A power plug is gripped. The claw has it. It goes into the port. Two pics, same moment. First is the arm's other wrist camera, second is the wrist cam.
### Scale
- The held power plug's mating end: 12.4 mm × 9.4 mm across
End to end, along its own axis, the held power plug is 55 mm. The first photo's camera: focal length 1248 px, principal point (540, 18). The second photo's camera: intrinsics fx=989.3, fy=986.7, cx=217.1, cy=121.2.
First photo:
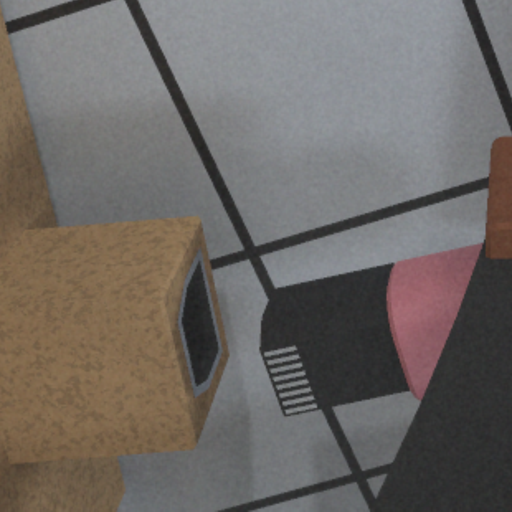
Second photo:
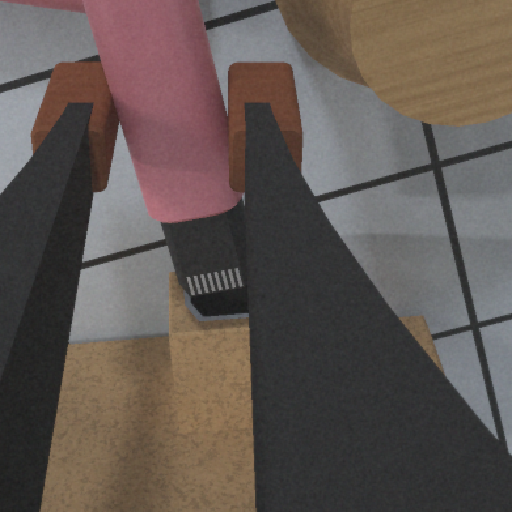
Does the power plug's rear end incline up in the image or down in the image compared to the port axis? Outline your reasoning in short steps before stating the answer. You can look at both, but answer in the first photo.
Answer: Tip at (279, 359)
10 mm back along its center line: (366, 340)
If it were straight, that would be at (368, 351)
The difference has a component of 11.6 px up in the image
At about 9.32 px/mm, that's 11.6 / 9.32 = 1.2 mm
Its rear end leans asin(1.2 / 10) = 7° that way, so its tip points down in the image
Answer: up

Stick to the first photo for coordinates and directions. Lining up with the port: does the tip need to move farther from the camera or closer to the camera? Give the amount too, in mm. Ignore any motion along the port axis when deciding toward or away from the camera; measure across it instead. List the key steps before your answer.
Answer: The first photo: tip at (279, 359), port at (199, 328)
The second photo: tip at (217, 274), port at (228, 296)
Let g be the gap along the axis, d the offset away from the first photo's camera, and s the offset downward in the first photo
s ≈ 4.0 mm
In the first photo it looks 8.6 mm out along the axis: 0.96 g + 0.3 d = 8.6
In the second photo it looks -1.4 mm across the axis (right is positive): 0.57 d + 0.82 s = -1.4
Solving: g = 11.5 mm, d = -8.2 mm
Answer: 8.2 mm farther

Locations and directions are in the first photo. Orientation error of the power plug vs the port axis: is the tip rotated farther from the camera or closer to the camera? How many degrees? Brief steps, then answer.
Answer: Tip at (279, 359)
10 mm back along its center line: (366, 340)
If it were straight, that would be at (368, 351)
The difference has a component of 1.4 px closer to the camera
At about 1.6 px/mm, that's 1.4 / 1.6 = 0.9 mm
Its rear end leans asin(0.9 / 10) = 5° that way, so its tip points farther from the camera
Answer: 5 deg farther

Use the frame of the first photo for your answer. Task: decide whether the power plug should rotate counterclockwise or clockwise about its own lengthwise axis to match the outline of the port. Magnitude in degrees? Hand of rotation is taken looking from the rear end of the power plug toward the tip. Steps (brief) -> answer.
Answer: Across its tip, its midline runs from (262, 311) to (296, 404)
Matched to the port, that would run from (262, 313) to (296, 403)
So it's rolled about 2° clockwise
Answer: 2 deg counterclockwise
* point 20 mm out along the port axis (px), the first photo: (366, 315)
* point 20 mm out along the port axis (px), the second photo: (220, 197)
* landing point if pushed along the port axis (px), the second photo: (222, 332)
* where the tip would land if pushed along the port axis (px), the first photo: (176, 367)

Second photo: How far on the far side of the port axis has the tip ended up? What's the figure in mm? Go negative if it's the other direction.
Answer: -9.2
